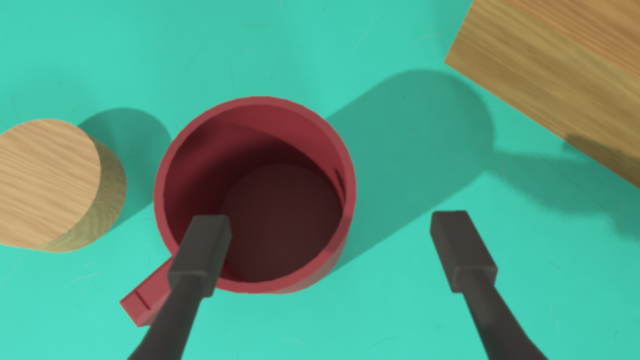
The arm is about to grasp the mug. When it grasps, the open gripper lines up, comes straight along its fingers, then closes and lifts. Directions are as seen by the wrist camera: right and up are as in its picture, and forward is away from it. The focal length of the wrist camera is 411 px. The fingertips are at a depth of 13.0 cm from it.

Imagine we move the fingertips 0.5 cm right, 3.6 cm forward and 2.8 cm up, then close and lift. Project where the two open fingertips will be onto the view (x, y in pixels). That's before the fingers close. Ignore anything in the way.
[261, 148] and [418, 144]

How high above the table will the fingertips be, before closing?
6.1 cm

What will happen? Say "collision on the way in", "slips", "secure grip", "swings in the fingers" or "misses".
secure grip
